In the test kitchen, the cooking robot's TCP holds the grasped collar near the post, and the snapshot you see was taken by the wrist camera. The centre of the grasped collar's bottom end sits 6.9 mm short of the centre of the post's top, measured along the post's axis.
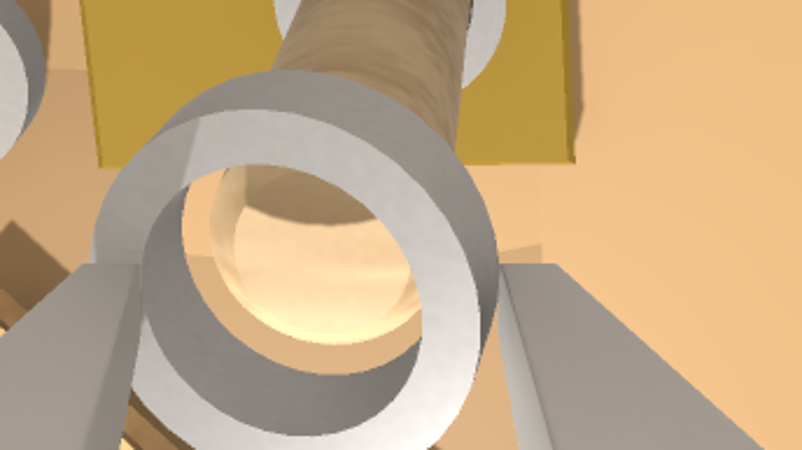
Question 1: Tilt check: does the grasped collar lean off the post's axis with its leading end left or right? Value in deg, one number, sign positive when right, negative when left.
9
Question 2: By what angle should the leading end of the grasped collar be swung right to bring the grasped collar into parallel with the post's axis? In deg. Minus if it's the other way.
-9
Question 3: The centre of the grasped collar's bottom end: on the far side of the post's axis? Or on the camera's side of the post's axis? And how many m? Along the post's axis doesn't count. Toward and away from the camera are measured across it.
camera's side, 0.0040 m
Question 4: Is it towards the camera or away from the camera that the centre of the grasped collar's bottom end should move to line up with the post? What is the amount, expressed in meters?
away, 0.0040 m
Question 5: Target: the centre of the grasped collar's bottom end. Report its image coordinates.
(310, 249)
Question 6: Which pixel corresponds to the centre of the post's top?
(321, 252)
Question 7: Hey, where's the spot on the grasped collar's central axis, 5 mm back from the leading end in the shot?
(283, 292)
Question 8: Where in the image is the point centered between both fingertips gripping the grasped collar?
(319, 295)
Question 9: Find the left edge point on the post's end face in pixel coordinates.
(236, 227)
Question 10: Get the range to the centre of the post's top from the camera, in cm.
9.5 cm
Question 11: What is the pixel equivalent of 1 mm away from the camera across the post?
14.3
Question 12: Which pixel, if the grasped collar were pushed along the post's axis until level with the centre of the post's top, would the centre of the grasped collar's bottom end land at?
(326, 194)
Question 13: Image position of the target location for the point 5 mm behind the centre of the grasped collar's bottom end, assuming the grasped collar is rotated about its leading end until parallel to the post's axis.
(297, 294)
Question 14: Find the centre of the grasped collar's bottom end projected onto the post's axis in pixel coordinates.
(306, 311)
